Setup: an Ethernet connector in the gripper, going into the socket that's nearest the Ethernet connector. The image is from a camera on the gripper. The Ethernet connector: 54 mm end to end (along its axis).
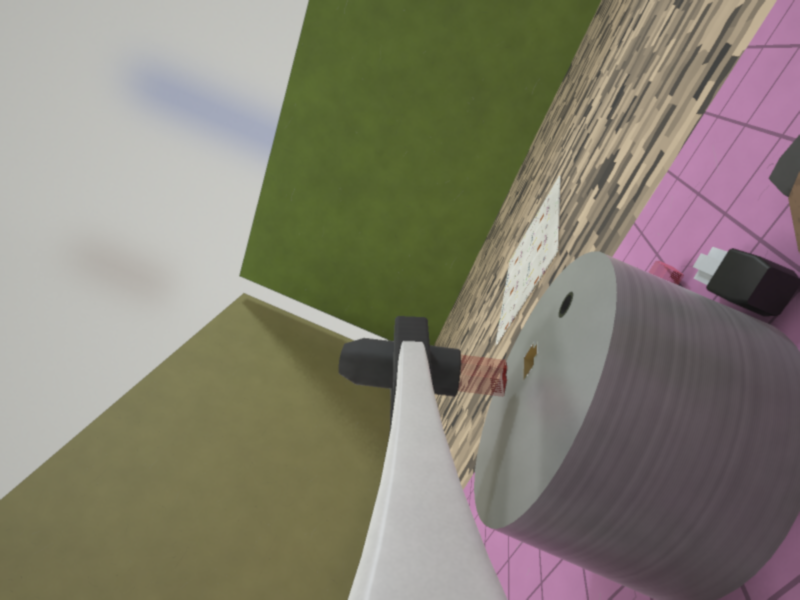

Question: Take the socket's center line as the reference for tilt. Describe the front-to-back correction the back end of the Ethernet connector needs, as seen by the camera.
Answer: Leaning toward the camera

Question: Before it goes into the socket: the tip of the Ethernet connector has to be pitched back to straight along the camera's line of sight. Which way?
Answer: Away from the lens

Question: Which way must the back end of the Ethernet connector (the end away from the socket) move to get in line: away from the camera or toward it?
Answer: Toward it

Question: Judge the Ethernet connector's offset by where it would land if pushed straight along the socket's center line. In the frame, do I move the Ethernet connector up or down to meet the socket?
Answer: up

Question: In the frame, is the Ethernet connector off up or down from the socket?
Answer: down

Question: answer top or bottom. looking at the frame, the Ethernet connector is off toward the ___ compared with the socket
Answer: bottom

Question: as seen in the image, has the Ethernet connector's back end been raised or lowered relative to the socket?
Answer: it's been lowered.
